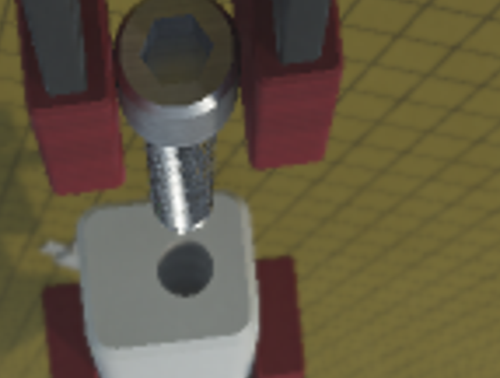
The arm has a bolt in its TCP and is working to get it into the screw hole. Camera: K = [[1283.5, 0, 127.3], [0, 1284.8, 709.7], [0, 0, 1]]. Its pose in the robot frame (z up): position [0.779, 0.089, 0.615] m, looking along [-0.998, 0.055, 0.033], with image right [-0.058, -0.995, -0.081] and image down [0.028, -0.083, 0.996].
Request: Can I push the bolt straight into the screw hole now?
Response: Yes. It's lined up and straight, so guide it straight in.

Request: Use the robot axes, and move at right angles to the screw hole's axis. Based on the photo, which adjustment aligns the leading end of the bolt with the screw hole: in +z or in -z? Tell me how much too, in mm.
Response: 0.0 mm

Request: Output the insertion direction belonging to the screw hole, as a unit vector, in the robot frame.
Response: [-1.00, 0.00, -0.01]

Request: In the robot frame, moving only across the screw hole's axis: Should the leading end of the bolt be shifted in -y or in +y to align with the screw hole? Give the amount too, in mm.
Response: +y, 0.1 mm

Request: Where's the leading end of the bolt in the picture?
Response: [182, 202]

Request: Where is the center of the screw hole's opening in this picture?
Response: [185, 268]

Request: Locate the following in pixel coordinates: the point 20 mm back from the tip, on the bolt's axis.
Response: [180, 137]

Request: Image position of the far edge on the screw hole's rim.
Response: [183, 239]

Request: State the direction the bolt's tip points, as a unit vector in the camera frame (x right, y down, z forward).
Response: [0.06, -0.04, 1.00]

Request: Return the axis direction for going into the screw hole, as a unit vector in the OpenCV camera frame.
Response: [0.06, -0.04, 1.00]

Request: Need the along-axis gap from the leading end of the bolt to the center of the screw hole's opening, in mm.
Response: 27.3 mm

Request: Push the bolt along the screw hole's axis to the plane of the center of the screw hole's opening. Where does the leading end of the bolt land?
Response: [185, 268]

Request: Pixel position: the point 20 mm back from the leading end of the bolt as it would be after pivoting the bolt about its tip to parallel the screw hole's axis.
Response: [180, 137]

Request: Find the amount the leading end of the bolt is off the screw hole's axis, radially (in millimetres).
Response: 0.1 mm
